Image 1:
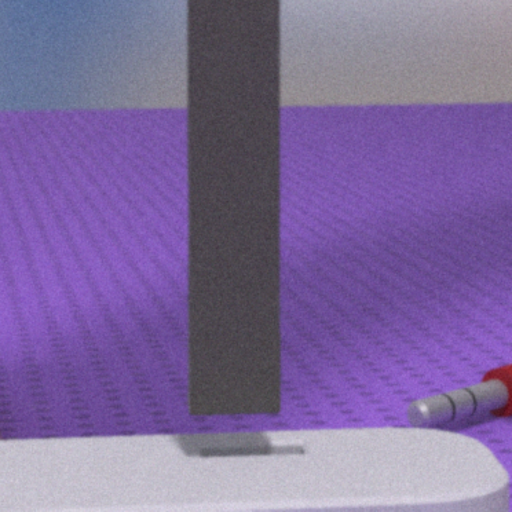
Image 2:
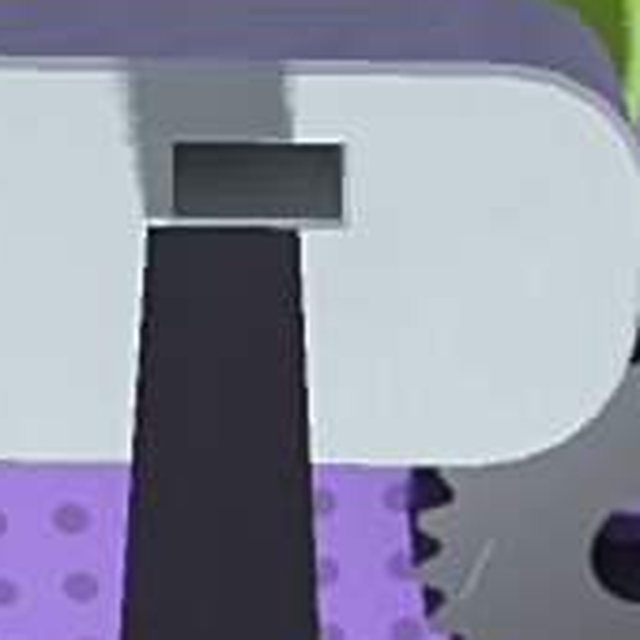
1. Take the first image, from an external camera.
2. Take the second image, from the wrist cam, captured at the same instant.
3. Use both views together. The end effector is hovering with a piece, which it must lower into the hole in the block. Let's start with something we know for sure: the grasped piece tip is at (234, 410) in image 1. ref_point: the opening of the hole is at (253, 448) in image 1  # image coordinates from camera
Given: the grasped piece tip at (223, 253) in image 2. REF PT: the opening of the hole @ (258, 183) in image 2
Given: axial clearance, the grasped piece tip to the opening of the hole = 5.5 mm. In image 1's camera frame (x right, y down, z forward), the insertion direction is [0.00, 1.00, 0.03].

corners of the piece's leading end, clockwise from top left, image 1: (188, 408), (277, 405), (280, 413), (189, 416)
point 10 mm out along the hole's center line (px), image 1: (253, 369)
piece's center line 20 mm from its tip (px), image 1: (233, 250)
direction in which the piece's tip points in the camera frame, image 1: [0.00, 1.00, 0.03]
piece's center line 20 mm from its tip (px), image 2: (221, 387)
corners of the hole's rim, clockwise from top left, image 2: (173, 143), (345, 146), (342, 222), (173, 220)
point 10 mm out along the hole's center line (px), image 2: (259, 243)
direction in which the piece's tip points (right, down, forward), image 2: [-0.02, -0.61, 0.79]
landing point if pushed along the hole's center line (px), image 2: (223, 220)
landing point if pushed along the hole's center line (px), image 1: (234, 455)

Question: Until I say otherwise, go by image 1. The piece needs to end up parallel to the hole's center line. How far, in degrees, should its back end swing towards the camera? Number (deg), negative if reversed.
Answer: 0

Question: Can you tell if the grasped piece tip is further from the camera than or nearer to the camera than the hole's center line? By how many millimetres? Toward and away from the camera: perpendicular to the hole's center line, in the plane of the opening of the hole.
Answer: 3.2 mm nearer

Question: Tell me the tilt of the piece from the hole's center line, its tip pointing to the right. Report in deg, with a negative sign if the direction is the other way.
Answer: 0

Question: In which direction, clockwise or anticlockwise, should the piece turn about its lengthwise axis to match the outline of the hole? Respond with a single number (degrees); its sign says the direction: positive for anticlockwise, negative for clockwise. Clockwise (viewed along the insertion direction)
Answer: 0

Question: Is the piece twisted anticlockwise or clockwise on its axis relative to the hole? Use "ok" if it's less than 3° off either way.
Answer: ok

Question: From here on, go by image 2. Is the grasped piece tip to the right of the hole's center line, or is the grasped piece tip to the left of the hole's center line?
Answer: left

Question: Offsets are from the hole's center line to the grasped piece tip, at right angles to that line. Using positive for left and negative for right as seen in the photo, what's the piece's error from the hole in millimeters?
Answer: +2.7 mm
